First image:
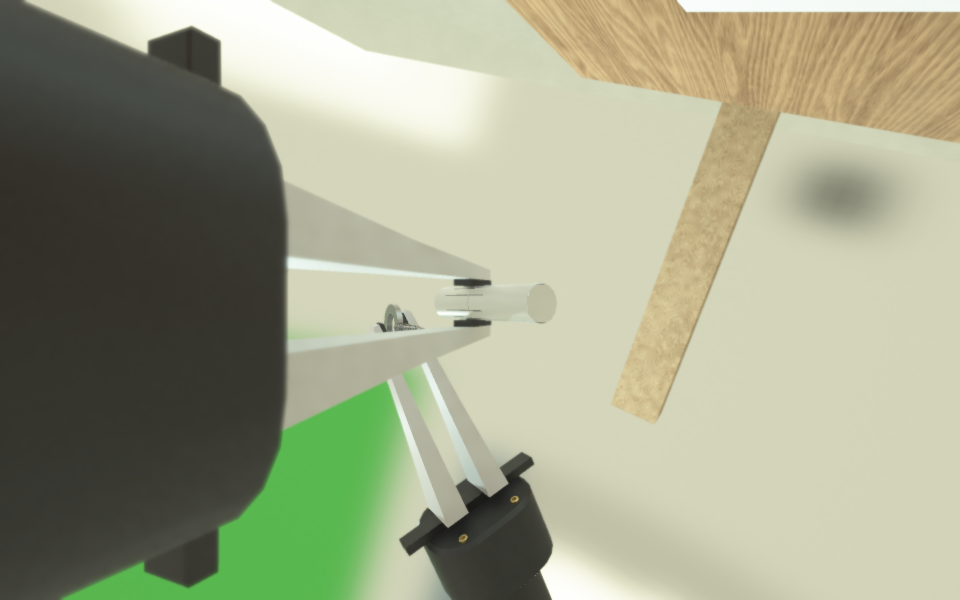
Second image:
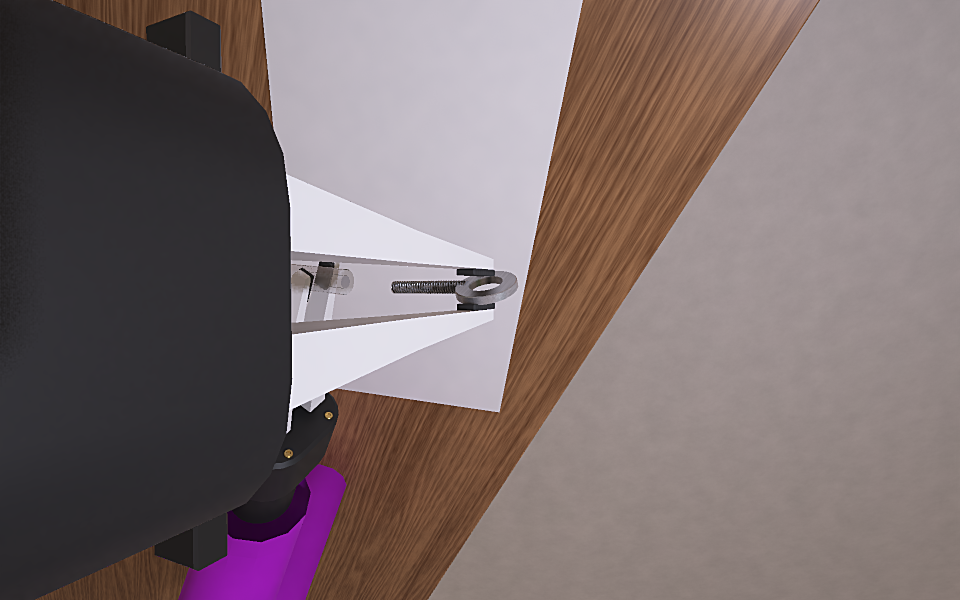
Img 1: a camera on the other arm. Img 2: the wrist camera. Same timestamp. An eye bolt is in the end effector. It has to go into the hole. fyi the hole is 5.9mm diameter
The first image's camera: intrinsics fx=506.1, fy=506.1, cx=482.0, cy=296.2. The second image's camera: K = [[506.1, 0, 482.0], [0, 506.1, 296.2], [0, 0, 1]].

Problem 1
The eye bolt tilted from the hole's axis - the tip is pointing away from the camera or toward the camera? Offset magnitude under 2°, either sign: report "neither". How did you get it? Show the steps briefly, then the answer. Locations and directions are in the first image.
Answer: Tip at x=421, y=332
50 mm back along its center line: x=387, y=324
If it were straight, that would be at x=379, y=327
The difference has a component of 7.3 px away from the camera
At about 1.75 px/mm, that's 7.3 / 1.75 = 4.2 mm
Its back end leans asin(4.2 / 50) = 5° that way, so its tip points toward the camera
=> toward
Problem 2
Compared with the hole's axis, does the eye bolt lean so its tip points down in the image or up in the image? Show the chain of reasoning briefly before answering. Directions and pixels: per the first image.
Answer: Tip at x=421, y=332
50 mm back along its center line: x=387, y=324
If it were straight, that would be at x=379, y=327
The difference has a component of 4.0 px up in the image
At about 1.87 px/mm, that's 4.0 / 1.87 = 2.1 mm
Its back end leans asin(2.1 / 50) = 2° that way, so its tip points down in the image
=> down
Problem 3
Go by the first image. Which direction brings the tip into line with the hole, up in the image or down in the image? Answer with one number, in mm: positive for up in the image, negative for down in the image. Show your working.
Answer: Tip at x=421, y=332, hole at x=447, y=302
Gap along the axis ≈ 37.5 mm
Pushed straight in, it lands at x=465, y=337
Its miss has a component of 34.2 px down in the image
Scale that way ≈ 2.59 px/mm
Offset = 34.2 / 2.59 = 13.2 mm
=> 13.2
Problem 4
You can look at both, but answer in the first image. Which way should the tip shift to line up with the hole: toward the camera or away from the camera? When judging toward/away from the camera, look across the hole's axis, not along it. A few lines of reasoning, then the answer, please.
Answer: The first image: tip at x=421, y=332, hole at x=447, y=302
The second image: tip at x=394, y=287, hole at x=345, y=282
Let g be the gap along the axis, d the offset away from the first image's camera, and s the offset downward in the first image
s ≈ 13.2 mm
In the first image it looks 11.7 mm out along the axis: 0.49 g - 0.87 d + 0.06 s = 11.7
In the second image it looks 18.4 mm out along the axis: 0.76 g - 0.36 d - 0.54 s = 18.4
Solving: g = 37.7 mm, d = 8.7 mm
=> toward
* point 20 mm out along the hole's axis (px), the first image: x=424, y=302
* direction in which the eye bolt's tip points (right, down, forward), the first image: [0.48, 0.03, -0.88]
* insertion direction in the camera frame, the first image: [0.55, -0.01, -0.83]
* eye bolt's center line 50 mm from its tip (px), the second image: x=513, y=287
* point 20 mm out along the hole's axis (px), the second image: x=381, y=286
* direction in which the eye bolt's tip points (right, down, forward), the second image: [-0.90, -0.01, 0.43]
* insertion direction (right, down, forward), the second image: [-0.90, -0.10, 0.42]
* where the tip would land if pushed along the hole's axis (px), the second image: x=320, y=279
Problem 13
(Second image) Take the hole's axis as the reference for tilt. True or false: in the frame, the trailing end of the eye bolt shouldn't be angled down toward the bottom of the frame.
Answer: False
